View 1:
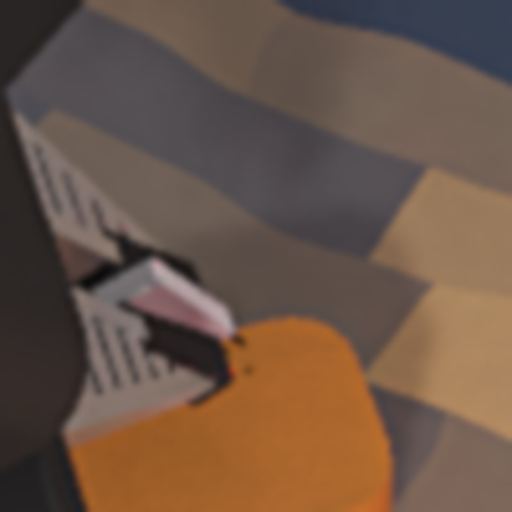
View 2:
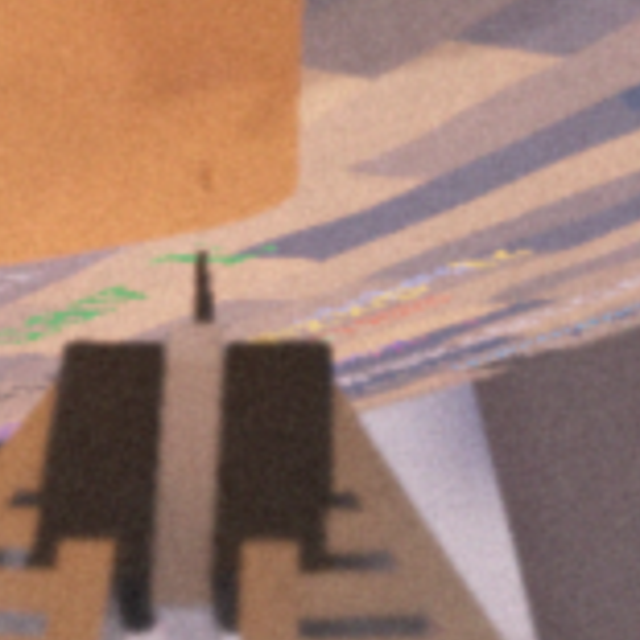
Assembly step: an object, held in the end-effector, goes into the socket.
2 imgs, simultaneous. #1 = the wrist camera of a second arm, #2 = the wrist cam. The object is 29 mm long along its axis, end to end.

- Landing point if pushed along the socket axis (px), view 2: (186, 180)

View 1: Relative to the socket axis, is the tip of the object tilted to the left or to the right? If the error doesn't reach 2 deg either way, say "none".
Right

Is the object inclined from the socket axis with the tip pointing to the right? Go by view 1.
Yes
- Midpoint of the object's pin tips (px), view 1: (225, 351)

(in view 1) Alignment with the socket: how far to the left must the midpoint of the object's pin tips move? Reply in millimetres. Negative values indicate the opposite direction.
-0.4
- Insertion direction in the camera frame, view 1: [-0.06, 0.55, 0.83]
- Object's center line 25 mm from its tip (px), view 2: (190, 581)
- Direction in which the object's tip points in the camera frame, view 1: [0.28, 0.23, 0.93]
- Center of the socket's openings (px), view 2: (210, 178)
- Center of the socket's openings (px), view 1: (230, 372)
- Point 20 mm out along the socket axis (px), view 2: (263, 436)
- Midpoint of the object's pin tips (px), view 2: (205, 273)
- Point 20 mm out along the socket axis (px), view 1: (221, 281)
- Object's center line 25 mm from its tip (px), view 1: (140, 295)
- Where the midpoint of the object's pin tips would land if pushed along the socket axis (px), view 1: (229, 383)

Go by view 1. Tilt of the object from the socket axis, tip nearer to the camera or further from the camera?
Further

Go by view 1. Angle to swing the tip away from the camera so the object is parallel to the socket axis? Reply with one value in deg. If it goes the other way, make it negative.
-16.6

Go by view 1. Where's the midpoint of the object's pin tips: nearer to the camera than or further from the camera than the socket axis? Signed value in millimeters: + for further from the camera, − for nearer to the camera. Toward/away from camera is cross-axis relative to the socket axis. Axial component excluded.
-1.8

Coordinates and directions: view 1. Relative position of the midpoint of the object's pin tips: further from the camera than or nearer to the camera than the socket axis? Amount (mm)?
Nearer, 1.8 mm
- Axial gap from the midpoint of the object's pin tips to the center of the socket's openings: 7.3 mm
